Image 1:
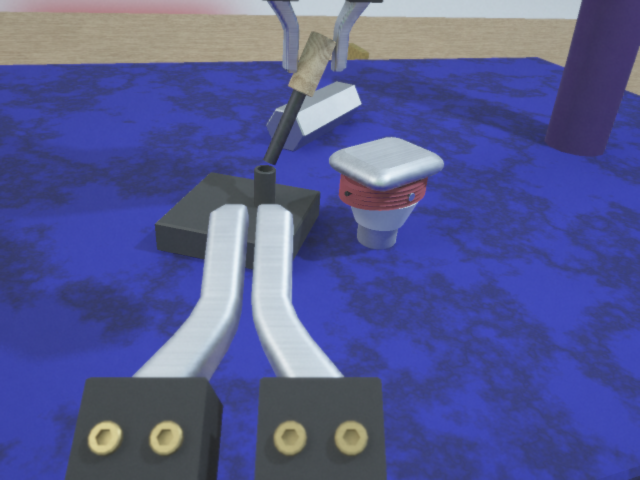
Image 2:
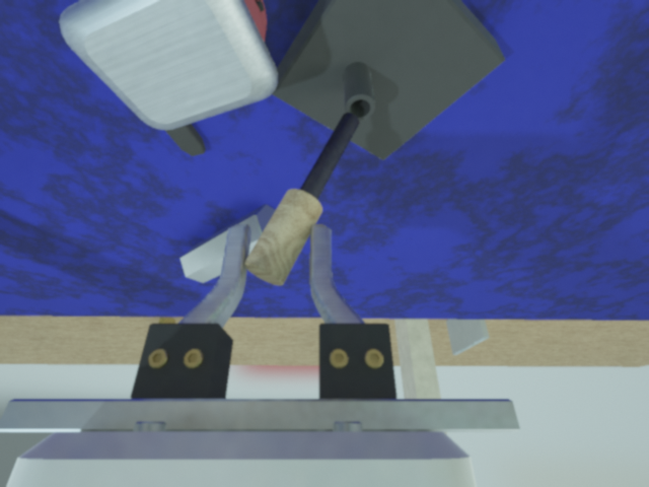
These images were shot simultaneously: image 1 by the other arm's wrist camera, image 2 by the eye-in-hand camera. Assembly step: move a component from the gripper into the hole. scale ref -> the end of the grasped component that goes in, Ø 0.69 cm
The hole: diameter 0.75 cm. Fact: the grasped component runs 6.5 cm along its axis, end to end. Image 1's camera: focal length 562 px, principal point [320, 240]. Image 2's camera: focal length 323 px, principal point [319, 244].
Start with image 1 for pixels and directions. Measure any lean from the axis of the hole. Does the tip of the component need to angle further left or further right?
Further right

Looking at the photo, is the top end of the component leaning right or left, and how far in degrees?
Right, 22.1°

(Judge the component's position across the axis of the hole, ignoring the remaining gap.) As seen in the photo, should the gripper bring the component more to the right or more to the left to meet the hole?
It should bring it more to the left.

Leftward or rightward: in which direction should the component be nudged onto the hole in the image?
Leftward

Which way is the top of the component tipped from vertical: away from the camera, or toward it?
away

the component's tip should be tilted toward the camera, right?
no

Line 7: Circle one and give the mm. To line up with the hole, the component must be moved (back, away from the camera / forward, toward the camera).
Forward, toward the camera, 4.4 mm

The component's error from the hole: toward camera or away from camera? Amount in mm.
Away from camera, 4.4 mm.

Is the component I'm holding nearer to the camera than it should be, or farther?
It's farther than it should be.
